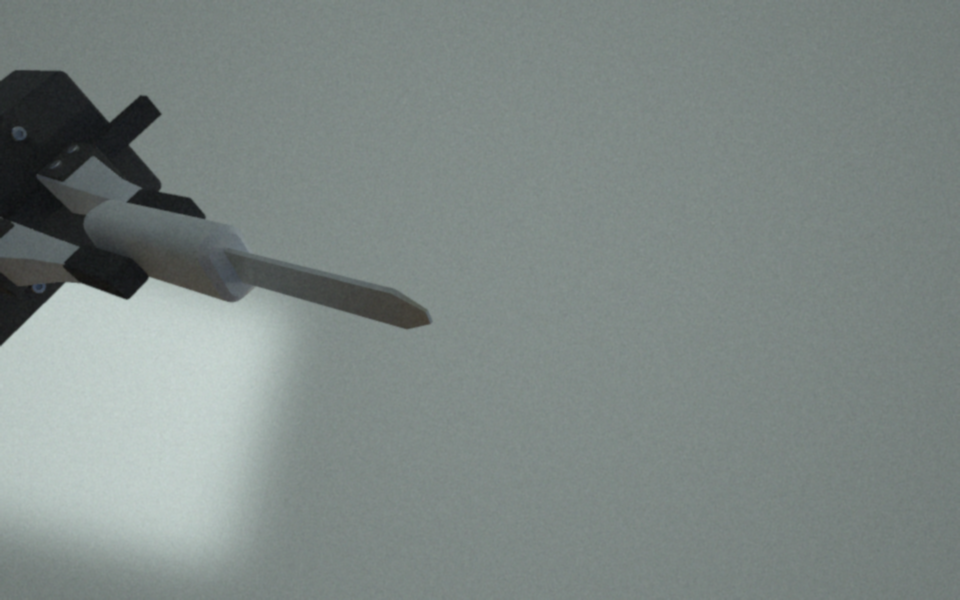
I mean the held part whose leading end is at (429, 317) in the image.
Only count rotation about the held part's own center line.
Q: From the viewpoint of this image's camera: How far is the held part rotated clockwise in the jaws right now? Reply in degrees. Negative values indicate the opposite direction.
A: 9.6
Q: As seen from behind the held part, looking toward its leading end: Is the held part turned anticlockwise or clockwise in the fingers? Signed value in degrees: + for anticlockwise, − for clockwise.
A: 9.6
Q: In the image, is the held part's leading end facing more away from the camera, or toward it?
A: toward
